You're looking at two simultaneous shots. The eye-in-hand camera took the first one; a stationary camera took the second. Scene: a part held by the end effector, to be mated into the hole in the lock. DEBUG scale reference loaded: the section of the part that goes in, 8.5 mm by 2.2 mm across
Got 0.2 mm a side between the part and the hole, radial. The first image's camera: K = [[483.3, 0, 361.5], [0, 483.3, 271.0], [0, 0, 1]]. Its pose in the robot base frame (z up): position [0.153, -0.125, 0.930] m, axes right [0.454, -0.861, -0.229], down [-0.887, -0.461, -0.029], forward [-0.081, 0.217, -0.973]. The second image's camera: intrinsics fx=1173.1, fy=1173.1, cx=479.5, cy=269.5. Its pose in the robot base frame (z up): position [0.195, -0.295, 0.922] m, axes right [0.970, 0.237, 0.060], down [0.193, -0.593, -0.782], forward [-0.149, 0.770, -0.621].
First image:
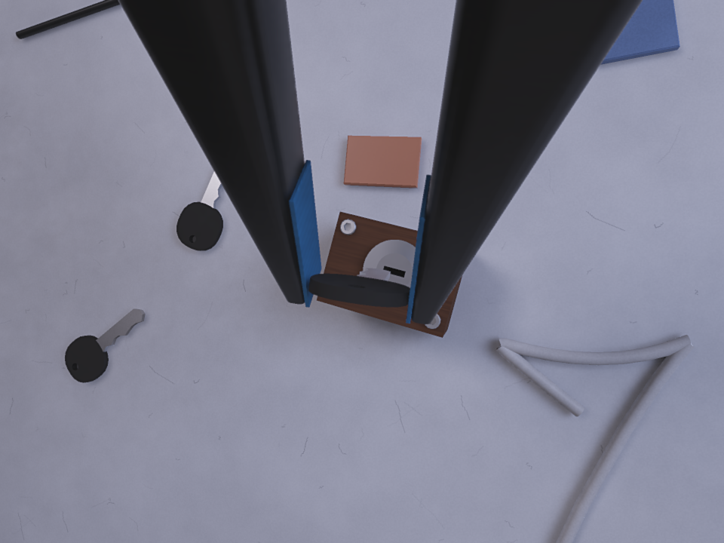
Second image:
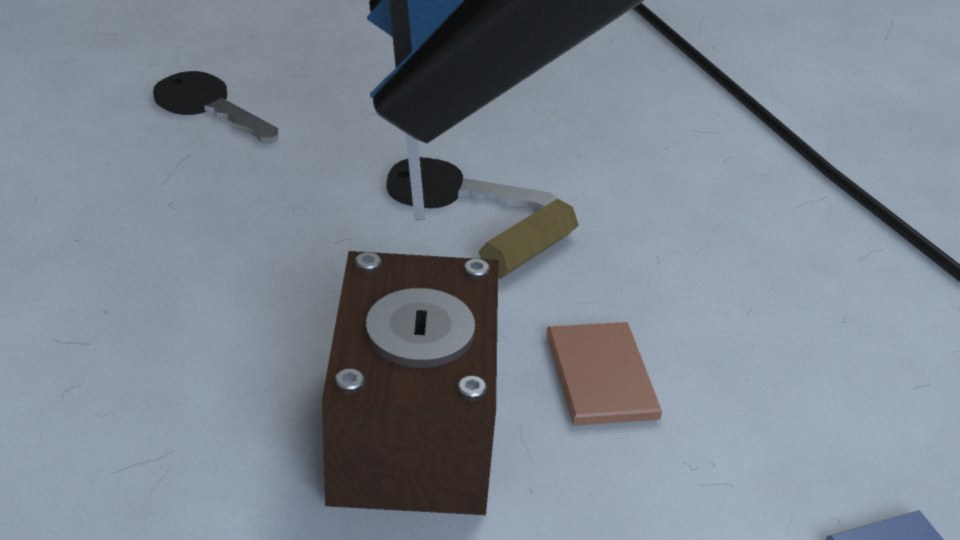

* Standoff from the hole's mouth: 30.6 mm
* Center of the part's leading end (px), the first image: [378, 272]
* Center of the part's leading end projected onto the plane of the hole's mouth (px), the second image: [416, 322]
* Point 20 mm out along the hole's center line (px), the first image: [384, 270]
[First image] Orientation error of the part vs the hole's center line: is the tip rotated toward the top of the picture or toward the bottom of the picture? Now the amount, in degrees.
Up, 7°
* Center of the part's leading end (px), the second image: [419, 216]
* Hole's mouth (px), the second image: [420, 322]
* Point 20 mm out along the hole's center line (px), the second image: [423, 255]
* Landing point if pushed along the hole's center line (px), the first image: [393, 274]
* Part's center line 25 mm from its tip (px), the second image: [410, 125]
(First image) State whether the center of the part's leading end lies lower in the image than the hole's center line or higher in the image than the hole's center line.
Lower
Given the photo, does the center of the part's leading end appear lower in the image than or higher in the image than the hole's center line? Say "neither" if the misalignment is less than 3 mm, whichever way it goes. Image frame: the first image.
neither
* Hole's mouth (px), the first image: [394, 271]
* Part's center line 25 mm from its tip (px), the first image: [369, 280]
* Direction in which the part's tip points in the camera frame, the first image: [0.13, -0.09, 0.99]
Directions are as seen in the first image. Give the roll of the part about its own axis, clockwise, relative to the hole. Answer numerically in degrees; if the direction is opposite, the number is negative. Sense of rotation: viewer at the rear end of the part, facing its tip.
-6
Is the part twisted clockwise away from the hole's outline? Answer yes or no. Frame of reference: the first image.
No
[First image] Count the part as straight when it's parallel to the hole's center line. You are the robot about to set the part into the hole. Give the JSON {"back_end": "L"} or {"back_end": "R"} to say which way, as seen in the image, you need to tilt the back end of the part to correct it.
{"back_end": "L"}
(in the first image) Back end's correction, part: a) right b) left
b
